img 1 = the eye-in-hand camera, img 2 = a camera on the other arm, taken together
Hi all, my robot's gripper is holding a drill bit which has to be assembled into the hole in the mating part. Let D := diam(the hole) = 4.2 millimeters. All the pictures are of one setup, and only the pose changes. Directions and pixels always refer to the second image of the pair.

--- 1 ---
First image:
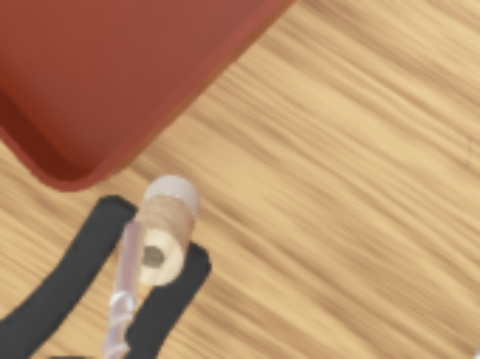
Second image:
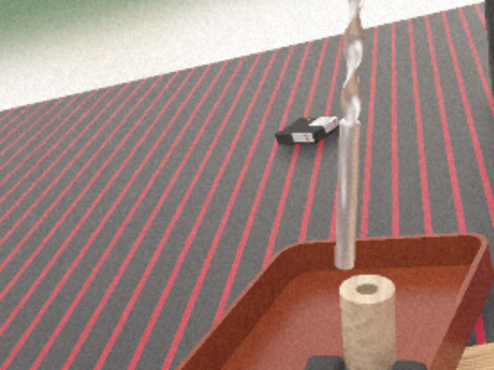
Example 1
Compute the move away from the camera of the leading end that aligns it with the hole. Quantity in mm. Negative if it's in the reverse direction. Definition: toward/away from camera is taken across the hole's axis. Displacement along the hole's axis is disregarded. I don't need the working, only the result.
-5

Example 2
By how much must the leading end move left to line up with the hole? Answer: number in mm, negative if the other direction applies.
-4

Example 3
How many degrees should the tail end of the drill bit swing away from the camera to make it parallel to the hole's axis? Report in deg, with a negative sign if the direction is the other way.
-2

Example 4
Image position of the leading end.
[344, 266]

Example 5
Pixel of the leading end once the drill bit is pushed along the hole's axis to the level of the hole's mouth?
[345, 276]

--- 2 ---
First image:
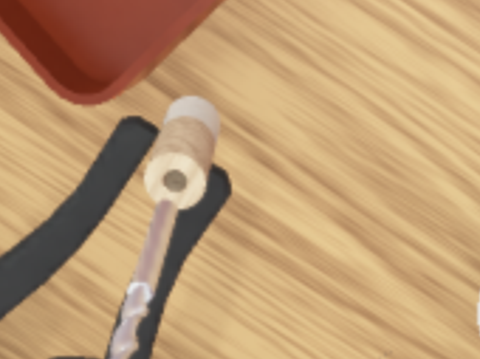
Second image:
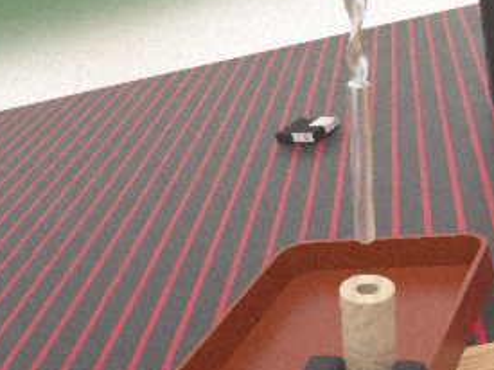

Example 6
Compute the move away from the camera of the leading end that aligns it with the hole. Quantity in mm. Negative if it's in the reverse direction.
0

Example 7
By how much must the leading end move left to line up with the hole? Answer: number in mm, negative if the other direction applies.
0

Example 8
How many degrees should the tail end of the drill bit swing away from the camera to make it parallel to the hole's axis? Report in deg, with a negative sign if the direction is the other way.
0

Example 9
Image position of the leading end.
[365, 239]

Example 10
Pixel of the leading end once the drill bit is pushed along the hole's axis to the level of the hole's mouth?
[367, 288]

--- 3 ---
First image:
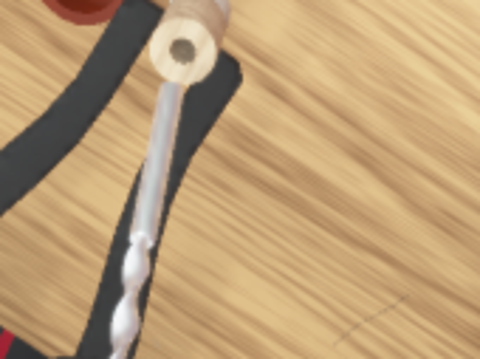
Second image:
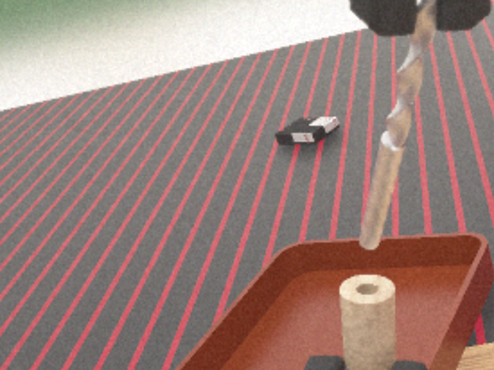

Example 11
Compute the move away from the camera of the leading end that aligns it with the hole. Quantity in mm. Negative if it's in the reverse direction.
2

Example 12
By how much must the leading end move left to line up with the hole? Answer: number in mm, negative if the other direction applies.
1

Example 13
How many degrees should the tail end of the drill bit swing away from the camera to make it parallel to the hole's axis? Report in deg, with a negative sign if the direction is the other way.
29

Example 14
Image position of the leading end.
[368, 242]

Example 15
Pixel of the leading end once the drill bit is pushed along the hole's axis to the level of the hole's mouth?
[371, 295]
